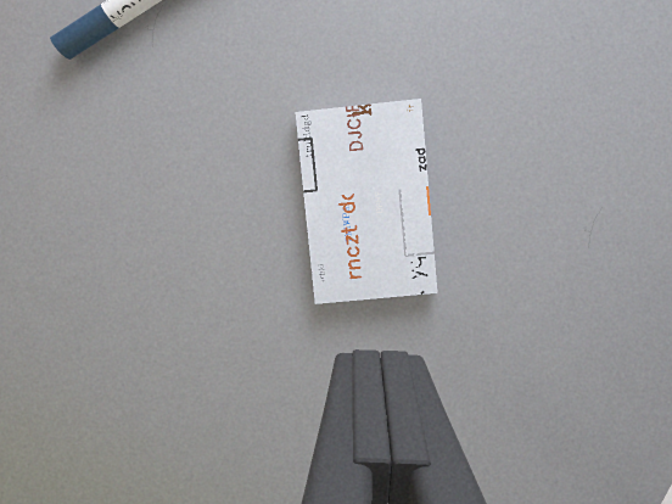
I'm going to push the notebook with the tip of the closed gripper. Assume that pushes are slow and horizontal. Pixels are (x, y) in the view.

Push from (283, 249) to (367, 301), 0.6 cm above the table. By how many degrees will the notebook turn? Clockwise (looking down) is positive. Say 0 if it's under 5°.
-29
